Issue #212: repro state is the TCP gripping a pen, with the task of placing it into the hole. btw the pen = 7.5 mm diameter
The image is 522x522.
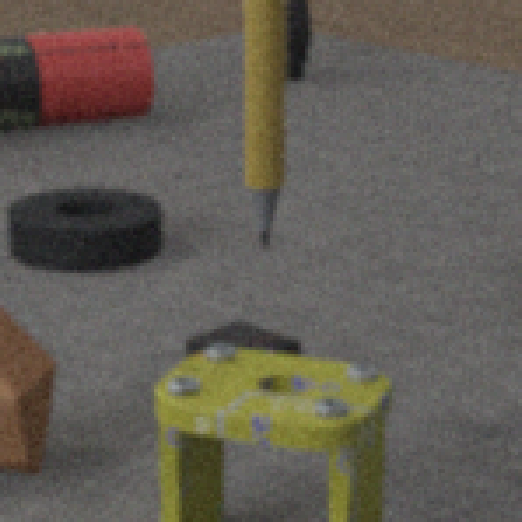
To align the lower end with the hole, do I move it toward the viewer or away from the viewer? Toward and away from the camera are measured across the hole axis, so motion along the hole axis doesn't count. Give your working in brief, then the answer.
Lower end at (264, 246), hole at (284, 384)
Gap along the axis ≈ 2.8 mm
Pushed straight in, it lands at (264, 260)
Its miss has a component of 123.0 px away from the viewer
Scale that way ≈ 1.97 px/mm
Offset = 123.0 / 1.97 = 62.4 mm
=> Toward
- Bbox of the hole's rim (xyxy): [257, 374, 311, 394]
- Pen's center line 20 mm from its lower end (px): (265, 141)
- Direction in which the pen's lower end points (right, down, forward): [-0.01, 0.92, 0.40]
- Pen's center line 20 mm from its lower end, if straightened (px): (265, 141)
